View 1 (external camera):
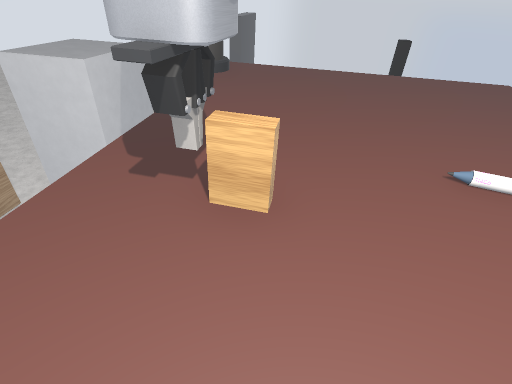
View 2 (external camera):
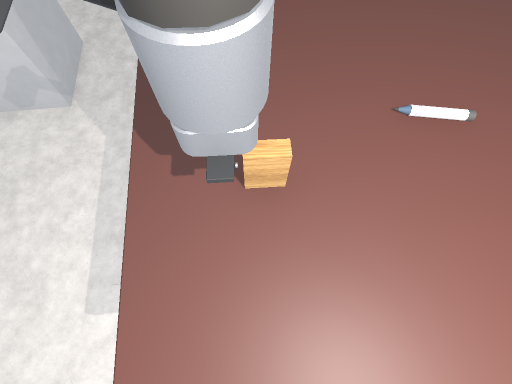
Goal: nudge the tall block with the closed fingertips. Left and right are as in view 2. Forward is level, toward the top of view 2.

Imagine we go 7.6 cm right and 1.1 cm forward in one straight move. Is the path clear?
No.
